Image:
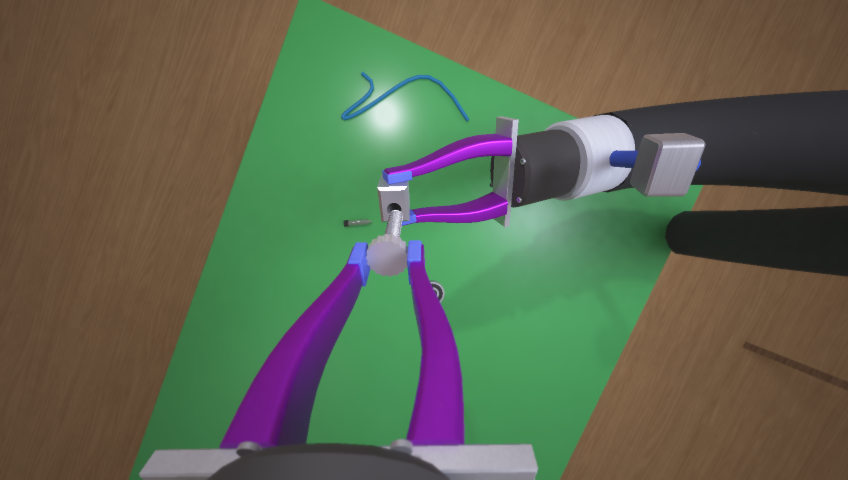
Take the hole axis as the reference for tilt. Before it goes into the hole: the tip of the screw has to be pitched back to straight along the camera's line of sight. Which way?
Away from the lens
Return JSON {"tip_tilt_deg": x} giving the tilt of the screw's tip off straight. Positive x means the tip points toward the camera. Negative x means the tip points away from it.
{"tip_tilt_deg": 1.7}
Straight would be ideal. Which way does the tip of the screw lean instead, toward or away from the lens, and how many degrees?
Toward the lens, 1.7°
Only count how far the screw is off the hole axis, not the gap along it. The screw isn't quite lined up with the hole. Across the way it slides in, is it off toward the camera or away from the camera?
toward
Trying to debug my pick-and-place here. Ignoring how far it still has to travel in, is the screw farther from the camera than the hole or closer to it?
Closer
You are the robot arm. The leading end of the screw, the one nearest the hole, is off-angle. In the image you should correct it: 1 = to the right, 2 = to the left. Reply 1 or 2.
2
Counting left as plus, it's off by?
-2.0 mm
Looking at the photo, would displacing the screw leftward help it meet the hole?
Yes
